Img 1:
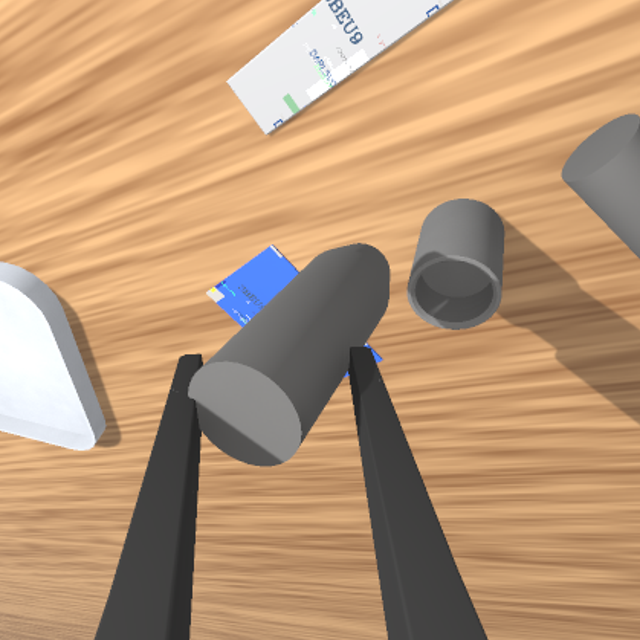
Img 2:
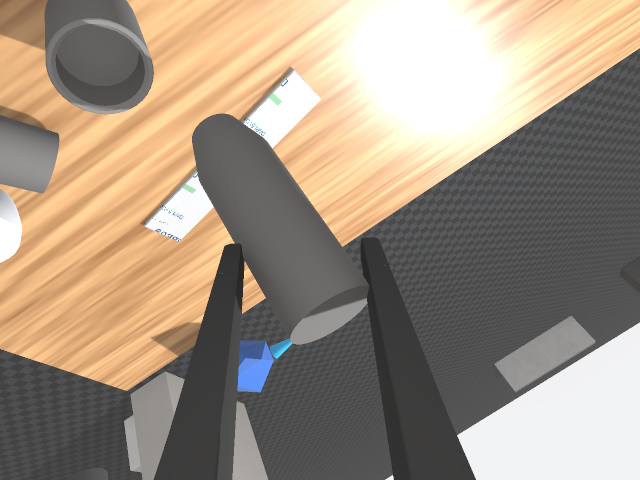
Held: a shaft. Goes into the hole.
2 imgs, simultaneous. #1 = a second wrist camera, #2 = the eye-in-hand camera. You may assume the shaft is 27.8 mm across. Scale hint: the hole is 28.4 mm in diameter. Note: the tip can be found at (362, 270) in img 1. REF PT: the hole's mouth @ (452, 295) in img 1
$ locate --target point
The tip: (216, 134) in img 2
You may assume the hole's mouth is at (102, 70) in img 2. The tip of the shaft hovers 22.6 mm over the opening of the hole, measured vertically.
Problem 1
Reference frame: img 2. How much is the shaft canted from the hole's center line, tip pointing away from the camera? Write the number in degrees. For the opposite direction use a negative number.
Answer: -11.2
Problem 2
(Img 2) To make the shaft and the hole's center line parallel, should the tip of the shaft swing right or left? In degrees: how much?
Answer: right, 7.2 deg
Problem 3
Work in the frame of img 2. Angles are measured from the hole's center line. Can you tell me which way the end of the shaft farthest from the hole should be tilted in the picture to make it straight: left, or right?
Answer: Left
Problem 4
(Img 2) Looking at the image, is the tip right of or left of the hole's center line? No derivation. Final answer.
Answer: right
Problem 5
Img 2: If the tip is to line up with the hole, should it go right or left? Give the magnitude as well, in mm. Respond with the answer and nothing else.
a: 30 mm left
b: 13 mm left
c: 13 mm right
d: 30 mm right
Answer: a
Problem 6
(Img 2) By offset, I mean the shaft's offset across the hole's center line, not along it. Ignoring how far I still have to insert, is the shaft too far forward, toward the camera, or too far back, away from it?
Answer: It's too far back.
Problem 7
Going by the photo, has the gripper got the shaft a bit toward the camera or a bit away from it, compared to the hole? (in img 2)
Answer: A bit away from the camera, 23 mm.
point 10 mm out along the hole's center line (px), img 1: (450, 312)
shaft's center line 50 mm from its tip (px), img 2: (279, 233)
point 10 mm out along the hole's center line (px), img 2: (105, 82)
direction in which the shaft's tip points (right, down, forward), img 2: [-0.51, -0.74, 0.45]
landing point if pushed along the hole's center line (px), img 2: (202, 105)
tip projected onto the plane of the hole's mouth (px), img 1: (374, 234)
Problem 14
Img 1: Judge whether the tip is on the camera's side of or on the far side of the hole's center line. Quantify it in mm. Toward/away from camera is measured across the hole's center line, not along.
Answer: camera's side, 19 mm
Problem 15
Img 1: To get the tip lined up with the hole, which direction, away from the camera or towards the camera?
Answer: away
